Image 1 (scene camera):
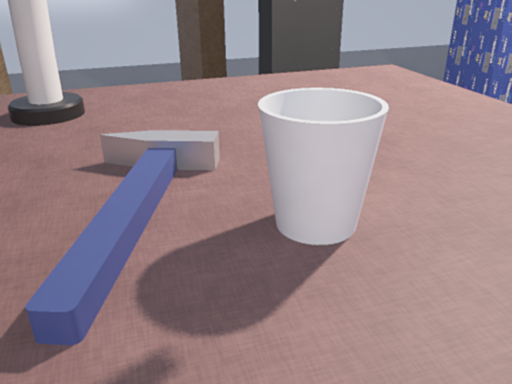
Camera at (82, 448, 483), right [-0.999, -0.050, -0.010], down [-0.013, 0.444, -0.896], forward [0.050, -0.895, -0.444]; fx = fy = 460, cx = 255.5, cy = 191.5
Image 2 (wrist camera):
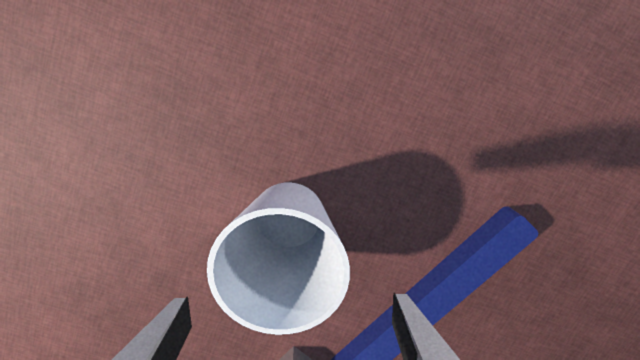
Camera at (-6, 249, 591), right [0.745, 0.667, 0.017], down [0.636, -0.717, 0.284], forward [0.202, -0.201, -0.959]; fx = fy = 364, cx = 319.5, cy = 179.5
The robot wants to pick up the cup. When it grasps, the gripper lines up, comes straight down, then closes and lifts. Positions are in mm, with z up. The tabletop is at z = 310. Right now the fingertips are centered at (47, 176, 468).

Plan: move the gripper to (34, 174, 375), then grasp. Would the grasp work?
No

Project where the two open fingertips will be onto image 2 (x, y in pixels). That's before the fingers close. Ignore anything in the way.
(219, 209) and (346, 207)

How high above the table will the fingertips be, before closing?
65 mm
